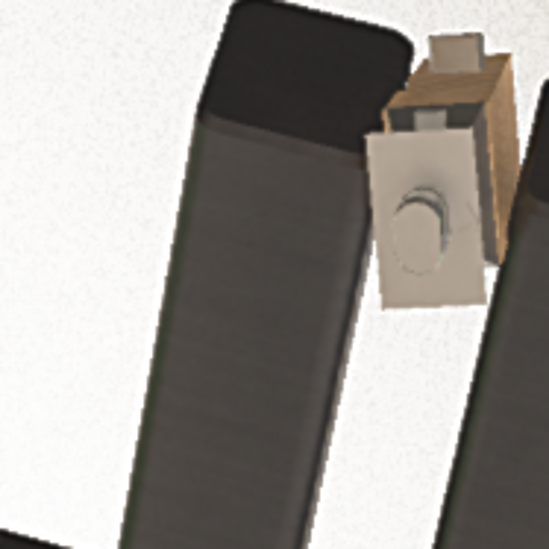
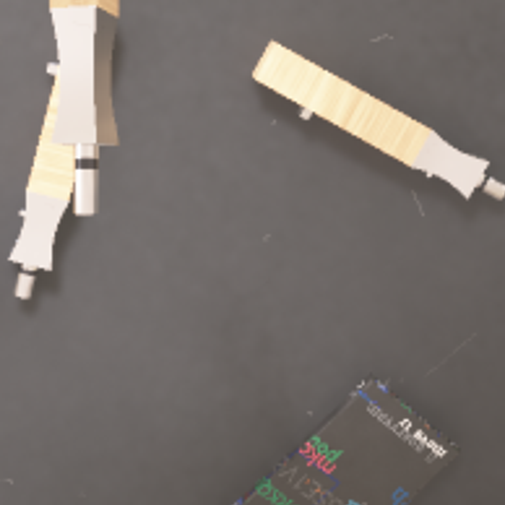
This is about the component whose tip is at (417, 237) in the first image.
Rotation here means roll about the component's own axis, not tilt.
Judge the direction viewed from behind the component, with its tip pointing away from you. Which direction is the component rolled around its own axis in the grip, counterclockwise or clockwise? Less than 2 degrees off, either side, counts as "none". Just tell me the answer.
clockwise
